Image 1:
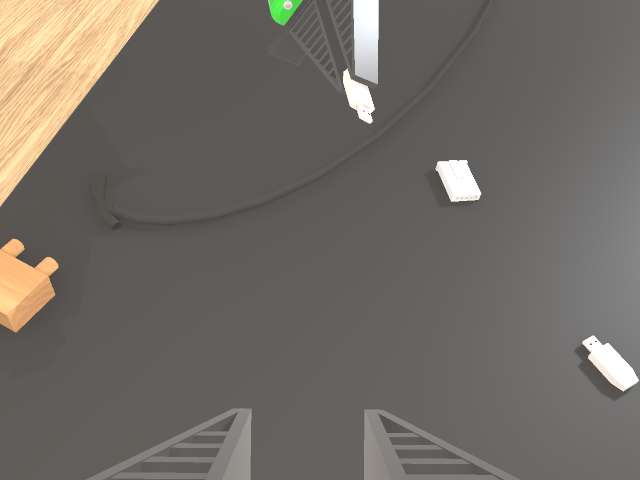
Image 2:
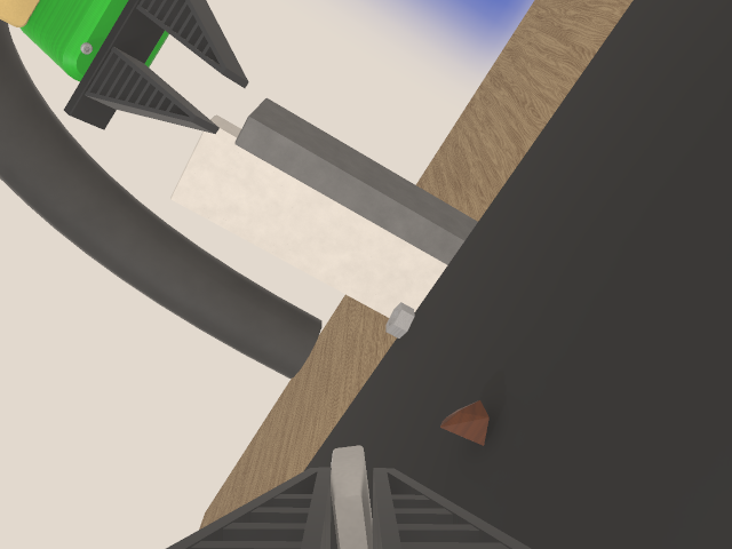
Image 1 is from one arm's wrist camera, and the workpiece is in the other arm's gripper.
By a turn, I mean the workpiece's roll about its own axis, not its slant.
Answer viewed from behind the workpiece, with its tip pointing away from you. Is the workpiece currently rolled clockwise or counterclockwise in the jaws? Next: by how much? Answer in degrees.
Counterclockwise, 7.7 degrees
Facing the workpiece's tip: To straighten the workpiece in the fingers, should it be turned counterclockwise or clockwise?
Counterclockwise
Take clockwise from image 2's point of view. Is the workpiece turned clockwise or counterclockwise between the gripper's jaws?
Counterclockwise
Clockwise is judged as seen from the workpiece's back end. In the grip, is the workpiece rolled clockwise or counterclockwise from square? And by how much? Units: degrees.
Counterclockwise, 7.7 degrees
